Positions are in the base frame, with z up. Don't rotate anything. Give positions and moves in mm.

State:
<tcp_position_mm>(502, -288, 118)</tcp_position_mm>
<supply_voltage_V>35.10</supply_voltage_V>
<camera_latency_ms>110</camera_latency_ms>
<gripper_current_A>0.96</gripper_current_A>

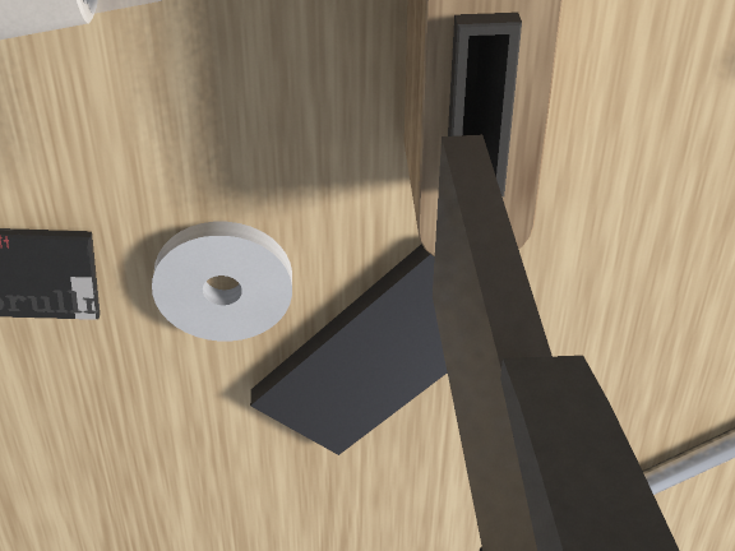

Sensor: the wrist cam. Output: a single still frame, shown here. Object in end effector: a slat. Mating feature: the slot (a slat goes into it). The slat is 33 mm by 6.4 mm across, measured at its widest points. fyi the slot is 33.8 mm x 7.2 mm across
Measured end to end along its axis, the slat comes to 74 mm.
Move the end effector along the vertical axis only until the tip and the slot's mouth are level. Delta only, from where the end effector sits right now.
(0, 0, -29)
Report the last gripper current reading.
0.96 A
